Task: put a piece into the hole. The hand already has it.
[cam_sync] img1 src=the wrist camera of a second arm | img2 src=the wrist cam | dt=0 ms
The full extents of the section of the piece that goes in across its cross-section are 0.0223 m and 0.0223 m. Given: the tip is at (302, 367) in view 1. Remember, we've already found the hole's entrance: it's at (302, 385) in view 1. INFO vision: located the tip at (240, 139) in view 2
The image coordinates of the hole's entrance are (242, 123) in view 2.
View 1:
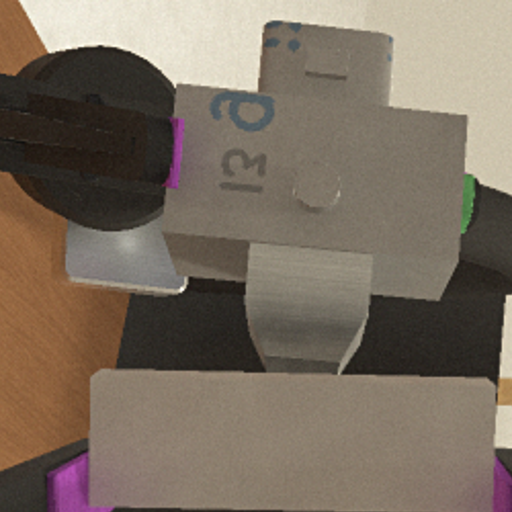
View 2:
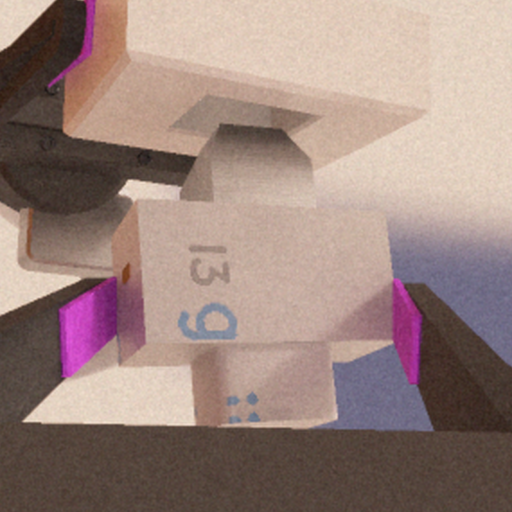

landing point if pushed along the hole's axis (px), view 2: (240, 124)

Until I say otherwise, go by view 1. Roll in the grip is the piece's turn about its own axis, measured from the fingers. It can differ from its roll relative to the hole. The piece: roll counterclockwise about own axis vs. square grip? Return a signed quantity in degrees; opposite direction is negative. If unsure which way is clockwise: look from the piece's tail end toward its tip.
-24

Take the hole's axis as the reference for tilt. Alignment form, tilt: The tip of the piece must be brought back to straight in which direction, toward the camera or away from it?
The tip must be brought back 8° away from the camera.

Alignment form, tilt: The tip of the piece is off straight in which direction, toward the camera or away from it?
The tip is off straight by 8° toward the camera.
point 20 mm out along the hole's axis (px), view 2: (239, 214)
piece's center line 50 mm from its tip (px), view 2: (260, 365)
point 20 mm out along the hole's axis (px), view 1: (304, 280)
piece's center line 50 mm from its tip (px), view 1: (323, 118)

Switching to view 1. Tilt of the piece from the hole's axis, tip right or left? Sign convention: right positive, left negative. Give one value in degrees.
-4

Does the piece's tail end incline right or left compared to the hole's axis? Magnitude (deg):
right, 4 degrees

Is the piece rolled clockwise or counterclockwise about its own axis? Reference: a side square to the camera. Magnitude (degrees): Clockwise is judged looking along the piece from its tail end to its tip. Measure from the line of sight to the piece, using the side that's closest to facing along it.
0 degrees
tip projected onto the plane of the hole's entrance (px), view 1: (302, 385)
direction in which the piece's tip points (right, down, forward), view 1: [-0.07, 0.99, -0.11]
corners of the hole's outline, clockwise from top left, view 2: (169, 130), (209, 96), (319, 116), (269, 147)

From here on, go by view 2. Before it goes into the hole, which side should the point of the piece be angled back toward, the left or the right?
It should be angled back toward the right.
